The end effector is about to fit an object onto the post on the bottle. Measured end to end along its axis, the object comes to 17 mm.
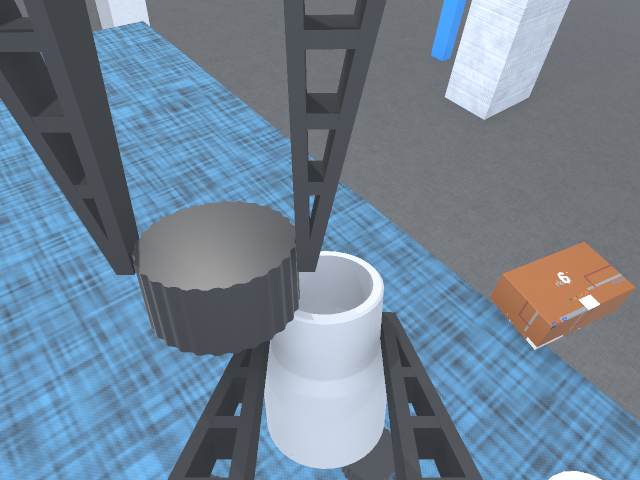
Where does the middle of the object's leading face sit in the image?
(226, 300)
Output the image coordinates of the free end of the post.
(324, 282)
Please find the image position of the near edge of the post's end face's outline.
(333, 320)
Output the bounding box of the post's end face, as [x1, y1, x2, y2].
[268, 251, 381, 320]
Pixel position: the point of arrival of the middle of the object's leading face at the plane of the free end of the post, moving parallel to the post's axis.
(226, 302)
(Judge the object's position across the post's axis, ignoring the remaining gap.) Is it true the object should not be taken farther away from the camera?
No
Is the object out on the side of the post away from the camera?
No
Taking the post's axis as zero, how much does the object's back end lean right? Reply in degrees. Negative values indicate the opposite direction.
0
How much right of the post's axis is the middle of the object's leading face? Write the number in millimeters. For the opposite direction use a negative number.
-24.3
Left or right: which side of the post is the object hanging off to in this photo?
left
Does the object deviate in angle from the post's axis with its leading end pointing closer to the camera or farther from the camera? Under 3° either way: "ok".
ok
